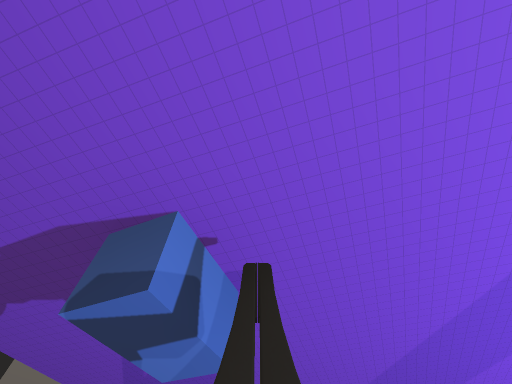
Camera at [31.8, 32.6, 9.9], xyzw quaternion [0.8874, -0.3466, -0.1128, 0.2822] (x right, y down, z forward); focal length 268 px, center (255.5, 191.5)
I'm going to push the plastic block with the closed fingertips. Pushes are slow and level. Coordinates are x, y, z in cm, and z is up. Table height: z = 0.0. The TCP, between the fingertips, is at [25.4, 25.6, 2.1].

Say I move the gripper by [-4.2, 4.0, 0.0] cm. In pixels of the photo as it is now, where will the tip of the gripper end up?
[126, 264]

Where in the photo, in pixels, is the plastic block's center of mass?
[169, 300]

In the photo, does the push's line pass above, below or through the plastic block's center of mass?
Above it

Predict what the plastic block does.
It slides, and turns counterclockwise by about 40° (seen from above).

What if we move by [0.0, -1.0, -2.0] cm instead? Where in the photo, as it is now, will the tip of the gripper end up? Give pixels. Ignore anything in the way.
[270, 243]
